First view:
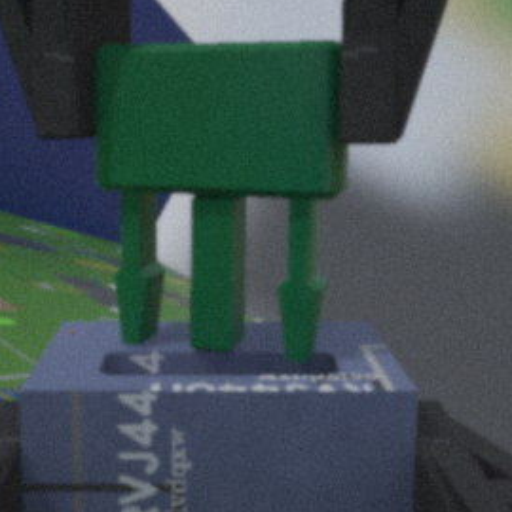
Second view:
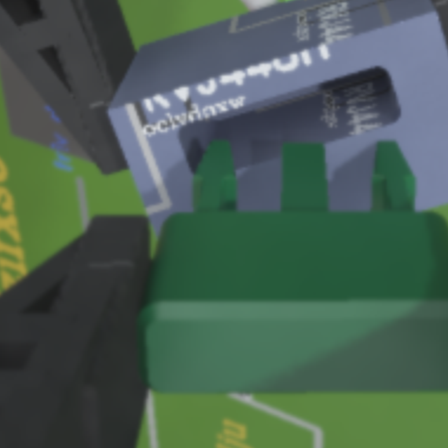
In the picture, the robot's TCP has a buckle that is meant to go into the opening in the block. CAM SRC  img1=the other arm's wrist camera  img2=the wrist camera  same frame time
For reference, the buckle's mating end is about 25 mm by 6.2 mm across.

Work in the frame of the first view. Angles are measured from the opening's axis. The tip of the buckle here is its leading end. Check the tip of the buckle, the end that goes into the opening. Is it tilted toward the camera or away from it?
Toward the camera
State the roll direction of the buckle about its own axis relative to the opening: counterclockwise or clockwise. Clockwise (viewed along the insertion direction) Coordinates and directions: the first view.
Clockwise
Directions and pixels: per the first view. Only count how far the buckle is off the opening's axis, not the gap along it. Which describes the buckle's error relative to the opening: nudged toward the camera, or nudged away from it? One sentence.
It's nudged away from the camera.
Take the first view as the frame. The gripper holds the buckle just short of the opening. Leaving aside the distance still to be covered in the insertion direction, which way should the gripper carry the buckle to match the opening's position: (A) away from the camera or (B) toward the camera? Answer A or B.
B
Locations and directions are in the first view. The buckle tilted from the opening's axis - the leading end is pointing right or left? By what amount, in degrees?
1° left
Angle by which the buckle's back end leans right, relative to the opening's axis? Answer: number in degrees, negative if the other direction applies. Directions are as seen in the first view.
+1
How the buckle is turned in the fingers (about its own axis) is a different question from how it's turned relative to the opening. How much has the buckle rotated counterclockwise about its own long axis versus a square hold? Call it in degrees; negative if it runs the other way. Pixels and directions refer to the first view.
0
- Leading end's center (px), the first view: [217, 345]
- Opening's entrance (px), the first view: [219, 362]
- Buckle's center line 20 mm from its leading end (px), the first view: [219, 177]
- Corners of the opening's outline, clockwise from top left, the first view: [106, 351], [331, 351], [342, 375], [96, 375]
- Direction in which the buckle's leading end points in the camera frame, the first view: [-0.01, 0.99, 0.12]
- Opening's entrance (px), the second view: [289, 123]
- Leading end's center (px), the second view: [303, 163]
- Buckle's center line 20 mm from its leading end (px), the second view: [305, 256]
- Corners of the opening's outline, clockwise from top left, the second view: [174, 126], [386, 62], [404, 120], [194, 182]
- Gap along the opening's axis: 0 mm
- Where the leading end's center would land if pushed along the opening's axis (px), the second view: [303, 162]
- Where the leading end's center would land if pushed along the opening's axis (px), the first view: [217, 347]
